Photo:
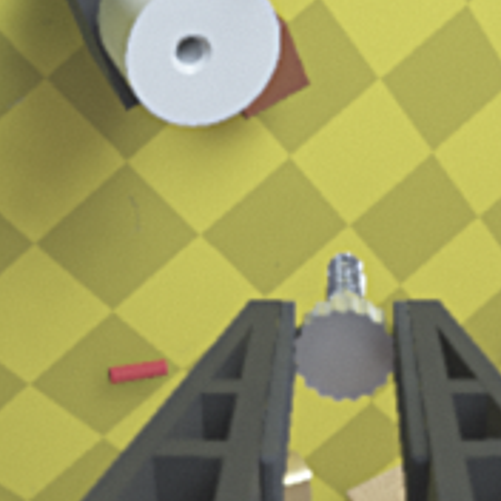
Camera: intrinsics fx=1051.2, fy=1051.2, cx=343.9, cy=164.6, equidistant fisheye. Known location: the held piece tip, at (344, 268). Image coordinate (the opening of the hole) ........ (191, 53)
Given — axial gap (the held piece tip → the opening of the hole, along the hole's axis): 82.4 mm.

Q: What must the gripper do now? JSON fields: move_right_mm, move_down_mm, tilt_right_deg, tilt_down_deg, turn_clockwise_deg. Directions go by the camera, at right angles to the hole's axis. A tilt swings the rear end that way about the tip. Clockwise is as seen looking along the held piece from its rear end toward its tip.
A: {"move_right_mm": 0.2, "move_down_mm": -7.5, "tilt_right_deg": 25, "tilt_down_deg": 14, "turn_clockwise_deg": 0}
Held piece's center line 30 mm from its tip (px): (344, 342)
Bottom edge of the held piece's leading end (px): (344, 284)
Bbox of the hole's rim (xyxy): [177, 39, 205, 67]
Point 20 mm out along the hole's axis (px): (220, 86)
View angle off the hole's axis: 28 degrees
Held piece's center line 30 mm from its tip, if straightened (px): (431, 372)
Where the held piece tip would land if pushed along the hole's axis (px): (192, 83)
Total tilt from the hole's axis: 29 degrees
